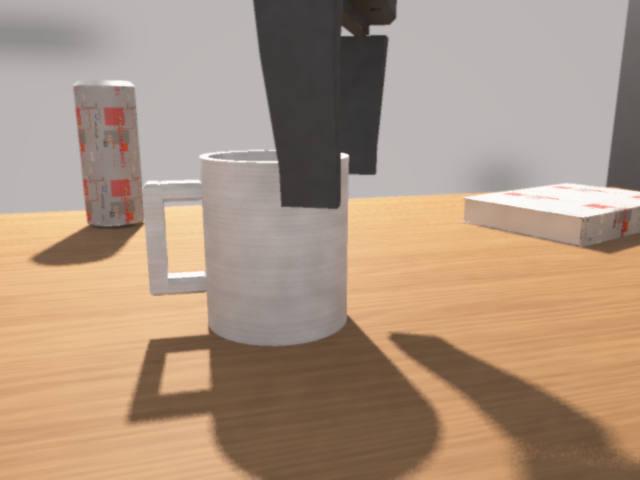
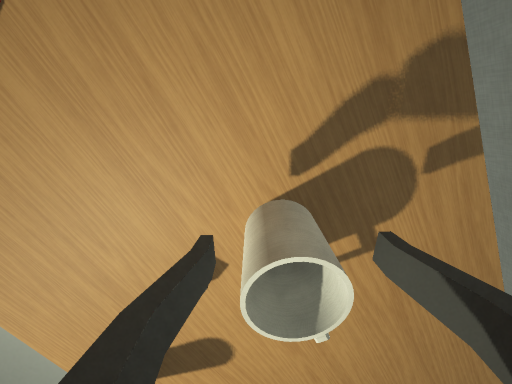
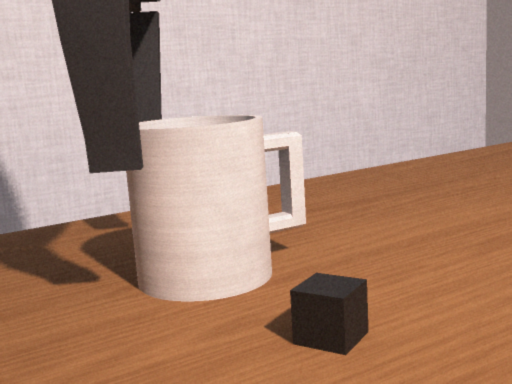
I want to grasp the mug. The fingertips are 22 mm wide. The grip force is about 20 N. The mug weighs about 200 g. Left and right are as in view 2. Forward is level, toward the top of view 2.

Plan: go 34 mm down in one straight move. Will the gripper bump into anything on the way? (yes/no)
no
